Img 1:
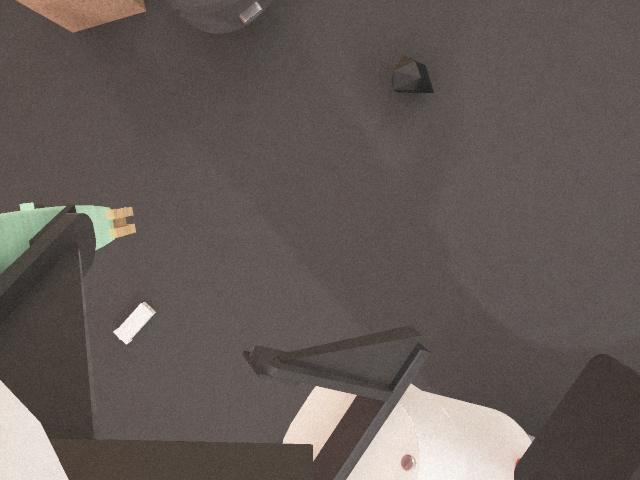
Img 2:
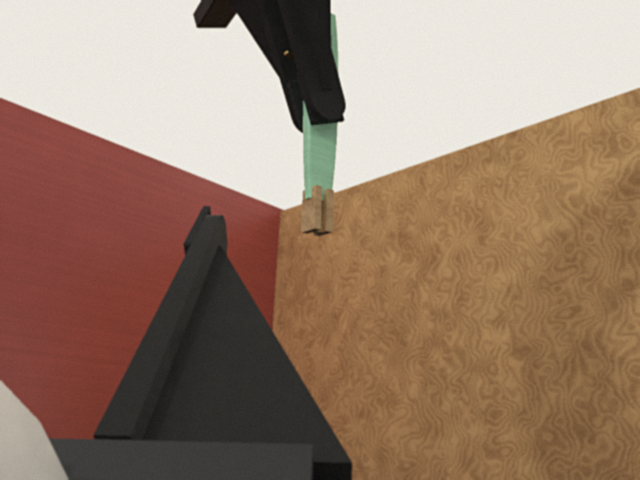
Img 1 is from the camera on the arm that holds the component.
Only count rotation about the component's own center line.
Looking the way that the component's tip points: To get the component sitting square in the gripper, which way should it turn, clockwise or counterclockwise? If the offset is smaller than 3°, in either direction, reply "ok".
Clockwise
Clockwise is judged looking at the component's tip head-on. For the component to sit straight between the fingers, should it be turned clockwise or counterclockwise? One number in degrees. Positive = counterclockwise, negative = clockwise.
+7.2
